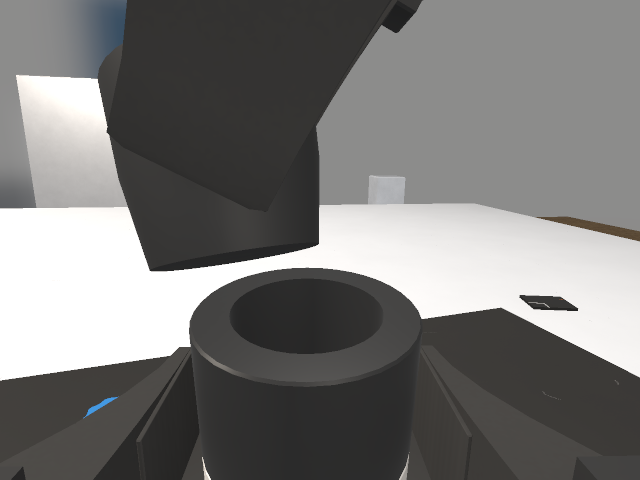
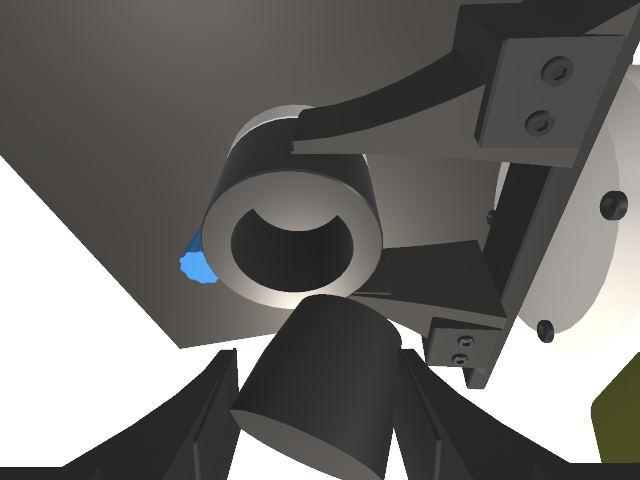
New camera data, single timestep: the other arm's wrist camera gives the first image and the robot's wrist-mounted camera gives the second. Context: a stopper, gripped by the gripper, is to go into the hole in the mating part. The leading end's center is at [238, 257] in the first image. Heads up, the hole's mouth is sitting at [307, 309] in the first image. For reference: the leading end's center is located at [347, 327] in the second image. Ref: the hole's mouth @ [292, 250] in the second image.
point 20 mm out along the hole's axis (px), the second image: [287, 322]
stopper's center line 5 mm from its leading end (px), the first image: [232, 222]
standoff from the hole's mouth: 14 mm
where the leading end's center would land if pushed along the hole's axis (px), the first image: [243, 346]
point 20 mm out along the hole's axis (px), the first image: [307, 199]
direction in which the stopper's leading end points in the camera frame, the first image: [0.17, 0.98, -0.08]
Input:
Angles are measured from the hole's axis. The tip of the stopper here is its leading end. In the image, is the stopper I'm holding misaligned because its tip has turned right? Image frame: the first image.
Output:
Yes
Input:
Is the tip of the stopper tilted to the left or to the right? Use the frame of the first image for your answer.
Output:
The tip is tilted to the right.
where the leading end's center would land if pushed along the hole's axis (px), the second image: [344, 279]
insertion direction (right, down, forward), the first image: [-0.01, 0.95, 0.31]
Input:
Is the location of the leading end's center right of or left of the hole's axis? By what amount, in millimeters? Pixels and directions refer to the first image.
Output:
10 mm left
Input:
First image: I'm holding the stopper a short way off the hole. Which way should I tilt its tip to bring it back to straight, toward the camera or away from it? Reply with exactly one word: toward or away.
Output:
away
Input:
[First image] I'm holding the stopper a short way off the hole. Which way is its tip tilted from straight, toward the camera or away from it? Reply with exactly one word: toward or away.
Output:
toward
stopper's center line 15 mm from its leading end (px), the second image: [321, 396]
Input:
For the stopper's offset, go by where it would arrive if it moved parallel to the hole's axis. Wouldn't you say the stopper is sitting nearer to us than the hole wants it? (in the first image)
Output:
Yes
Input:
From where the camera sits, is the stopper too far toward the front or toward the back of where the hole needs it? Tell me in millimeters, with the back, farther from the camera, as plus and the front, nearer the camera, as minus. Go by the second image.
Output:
+9 mm
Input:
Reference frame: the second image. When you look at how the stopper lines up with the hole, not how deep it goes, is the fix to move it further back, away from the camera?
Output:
No
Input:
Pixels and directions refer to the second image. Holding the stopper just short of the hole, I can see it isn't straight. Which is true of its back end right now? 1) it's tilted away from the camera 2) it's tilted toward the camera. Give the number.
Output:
1
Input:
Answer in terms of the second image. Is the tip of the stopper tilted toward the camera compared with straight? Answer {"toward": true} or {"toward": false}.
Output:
{"toward": true}
